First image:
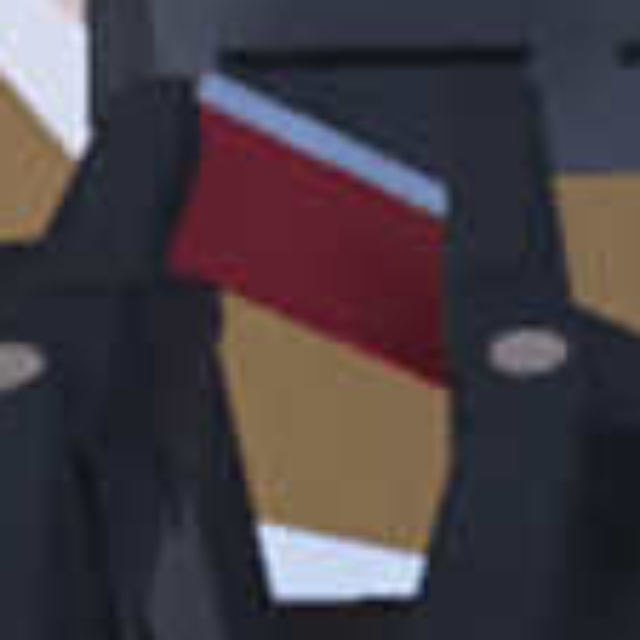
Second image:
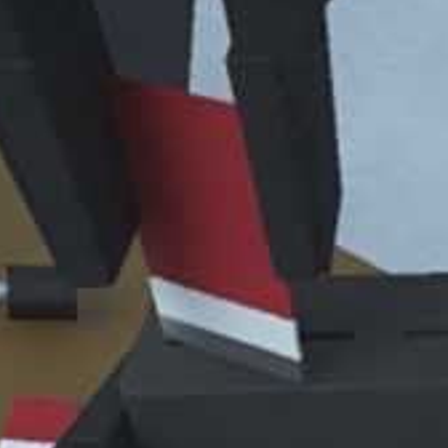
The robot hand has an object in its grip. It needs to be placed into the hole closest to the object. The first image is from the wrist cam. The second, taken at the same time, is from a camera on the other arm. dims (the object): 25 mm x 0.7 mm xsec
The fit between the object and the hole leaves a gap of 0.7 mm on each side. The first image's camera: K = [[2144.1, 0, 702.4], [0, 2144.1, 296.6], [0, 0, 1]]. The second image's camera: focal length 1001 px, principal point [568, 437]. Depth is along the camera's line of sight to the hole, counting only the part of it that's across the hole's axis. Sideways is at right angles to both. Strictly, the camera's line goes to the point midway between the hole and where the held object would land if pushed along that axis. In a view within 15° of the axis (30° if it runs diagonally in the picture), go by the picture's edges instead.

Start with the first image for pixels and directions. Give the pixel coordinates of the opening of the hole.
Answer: [377, 59]

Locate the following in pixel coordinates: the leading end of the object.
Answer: [344, 123]

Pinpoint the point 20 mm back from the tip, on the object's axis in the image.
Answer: [331, 220]

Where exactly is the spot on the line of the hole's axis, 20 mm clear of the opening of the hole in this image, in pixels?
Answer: [365, 164]

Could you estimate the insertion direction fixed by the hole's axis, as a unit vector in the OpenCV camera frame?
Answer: [-0.08, -0.51, 0.86]

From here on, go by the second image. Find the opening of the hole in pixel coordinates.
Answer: [262, 337]

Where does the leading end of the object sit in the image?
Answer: [233, 358]

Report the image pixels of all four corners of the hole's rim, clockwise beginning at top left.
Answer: [172, 335], [353, 330], [351, 338], [169, 343]

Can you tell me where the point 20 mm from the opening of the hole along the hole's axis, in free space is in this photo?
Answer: [234, 216]

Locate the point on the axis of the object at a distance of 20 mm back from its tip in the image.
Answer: [205, 231]

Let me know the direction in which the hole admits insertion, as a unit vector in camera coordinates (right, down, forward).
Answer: [-0.02, 0.74, 0.67]

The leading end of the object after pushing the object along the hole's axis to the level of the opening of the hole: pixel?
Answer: [234, 361]

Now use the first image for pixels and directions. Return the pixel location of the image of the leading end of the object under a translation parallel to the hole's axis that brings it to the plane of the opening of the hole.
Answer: [345, 120]

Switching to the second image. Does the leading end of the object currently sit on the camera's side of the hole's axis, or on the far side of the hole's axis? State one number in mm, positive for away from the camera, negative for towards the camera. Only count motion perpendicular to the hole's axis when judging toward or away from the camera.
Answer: -4.6

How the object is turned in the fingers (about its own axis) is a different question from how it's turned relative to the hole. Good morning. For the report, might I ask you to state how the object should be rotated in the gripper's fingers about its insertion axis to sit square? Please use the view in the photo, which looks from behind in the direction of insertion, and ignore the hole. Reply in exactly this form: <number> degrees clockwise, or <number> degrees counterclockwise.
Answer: 31 degrees counterclockwise

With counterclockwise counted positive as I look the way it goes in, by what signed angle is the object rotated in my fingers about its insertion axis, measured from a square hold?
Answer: -31°

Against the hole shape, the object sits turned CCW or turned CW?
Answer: CW

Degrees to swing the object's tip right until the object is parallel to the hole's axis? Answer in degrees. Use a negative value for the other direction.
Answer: 2

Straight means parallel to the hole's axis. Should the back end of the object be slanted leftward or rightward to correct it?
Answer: It should be slanted leftward.

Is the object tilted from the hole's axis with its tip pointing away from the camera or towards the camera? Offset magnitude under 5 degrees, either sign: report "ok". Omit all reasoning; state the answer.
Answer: ok

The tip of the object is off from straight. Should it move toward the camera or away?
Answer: away

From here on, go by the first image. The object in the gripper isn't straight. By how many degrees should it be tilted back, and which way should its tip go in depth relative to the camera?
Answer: 3°, tip toward the camera

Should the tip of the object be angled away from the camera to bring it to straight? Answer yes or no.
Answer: no
